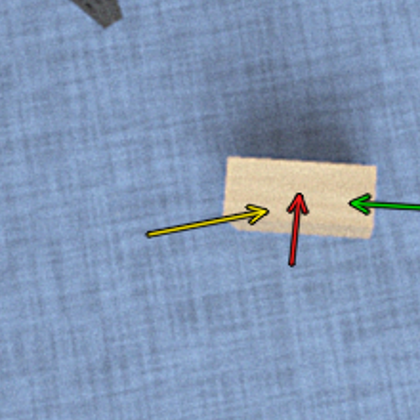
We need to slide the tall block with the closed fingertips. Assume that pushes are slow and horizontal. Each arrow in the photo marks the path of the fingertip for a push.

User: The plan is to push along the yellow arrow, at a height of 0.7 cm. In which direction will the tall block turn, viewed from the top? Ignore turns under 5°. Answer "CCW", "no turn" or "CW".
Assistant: no turn
